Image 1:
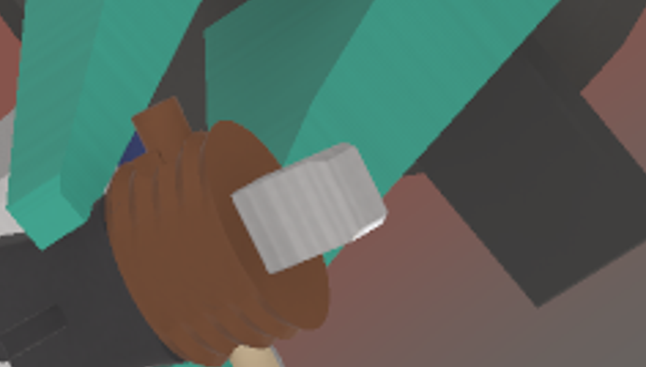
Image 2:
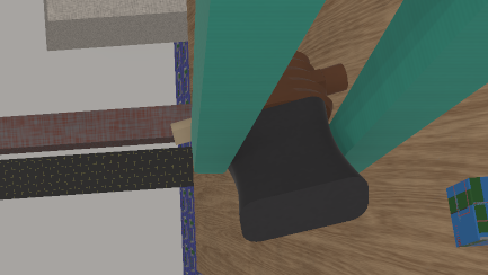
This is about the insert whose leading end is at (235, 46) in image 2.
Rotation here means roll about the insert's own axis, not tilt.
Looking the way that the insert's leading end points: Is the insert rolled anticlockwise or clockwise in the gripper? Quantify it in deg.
19° anticlockwise

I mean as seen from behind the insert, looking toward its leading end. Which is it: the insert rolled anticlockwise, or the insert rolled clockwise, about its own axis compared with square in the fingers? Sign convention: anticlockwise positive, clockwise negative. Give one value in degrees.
+19

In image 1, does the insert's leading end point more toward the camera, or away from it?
Toward

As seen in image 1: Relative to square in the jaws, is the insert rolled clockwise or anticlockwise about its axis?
Clockwise

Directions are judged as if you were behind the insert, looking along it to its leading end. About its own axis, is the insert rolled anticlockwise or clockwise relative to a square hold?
Anticlockwise
